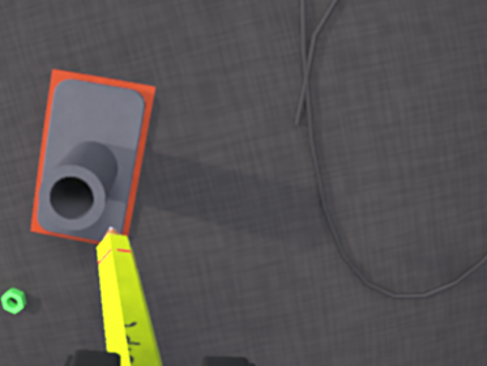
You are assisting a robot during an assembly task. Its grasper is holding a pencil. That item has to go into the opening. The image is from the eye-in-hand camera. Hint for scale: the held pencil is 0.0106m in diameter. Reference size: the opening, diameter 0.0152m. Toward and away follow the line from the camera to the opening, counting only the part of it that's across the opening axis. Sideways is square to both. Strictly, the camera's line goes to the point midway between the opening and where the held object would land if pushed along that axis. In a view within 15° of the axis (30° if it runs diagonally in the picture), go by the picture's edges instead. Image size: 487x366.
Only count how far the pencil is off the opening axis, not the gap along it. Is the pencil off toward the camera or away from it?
away

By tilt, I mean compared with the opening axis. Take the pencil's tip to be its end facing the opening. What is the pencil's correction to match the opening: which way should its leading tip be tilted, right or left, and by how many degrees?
Right, 9 degrees
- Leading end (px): (111, 228)
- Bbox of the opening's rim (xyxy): [49, 176, 93, 219]
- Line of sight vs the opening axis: 19°
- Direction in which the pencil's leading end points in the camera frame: [-0.08, -0.30, 0.95]
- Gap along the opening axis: 7 mm
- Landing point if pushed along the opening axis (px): (113, 222)
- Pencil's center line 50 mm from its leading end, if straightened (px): (89, 297)
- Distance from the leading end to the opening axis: 16 mm
